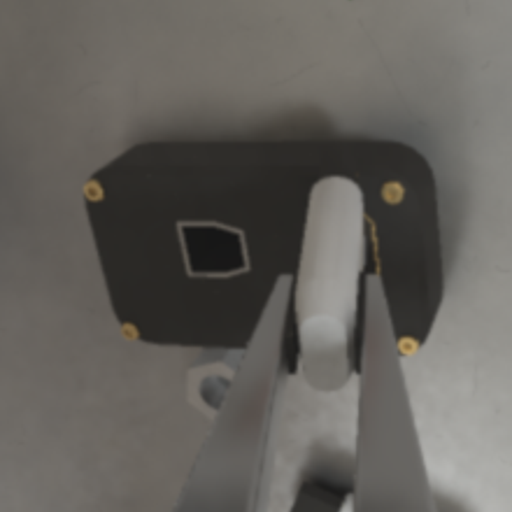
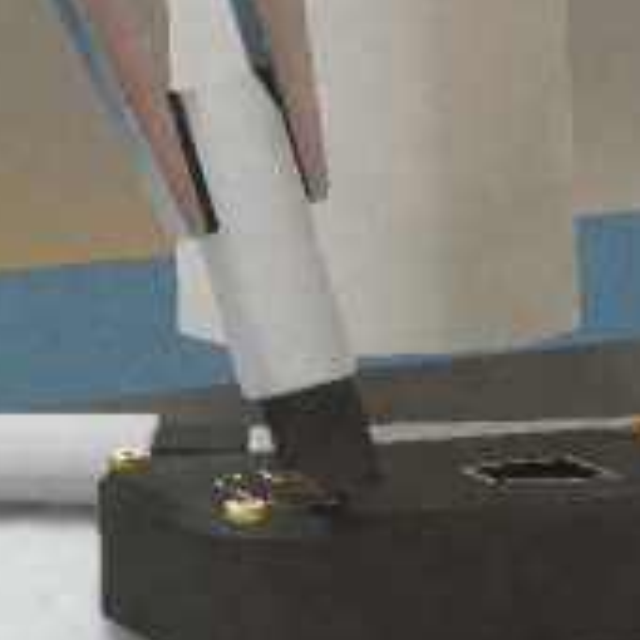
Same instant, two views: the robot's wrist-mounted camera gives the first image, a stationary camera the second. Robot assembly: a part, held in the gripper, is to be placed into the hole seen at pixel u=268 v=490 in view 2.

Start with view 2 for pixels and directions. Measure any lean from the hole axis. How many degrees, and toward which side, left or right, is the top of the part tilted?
15.5 degrees, left
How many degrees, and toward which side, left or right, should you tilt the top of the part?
15.5 degrees, right
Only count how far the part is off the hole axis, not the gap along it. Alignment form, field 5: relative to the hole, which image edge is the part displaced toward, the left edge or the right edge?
Right edge
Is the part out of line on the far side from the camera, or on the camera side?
On the camera side, 15.1 mm.
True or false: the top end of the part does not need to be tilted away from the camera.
True
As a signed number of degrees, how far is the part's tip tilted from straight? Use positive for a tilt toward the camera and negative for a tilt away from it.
+7.0°
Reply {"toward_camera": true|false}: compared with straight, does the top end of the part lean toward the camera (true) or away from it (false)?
{"toward_camera": false}
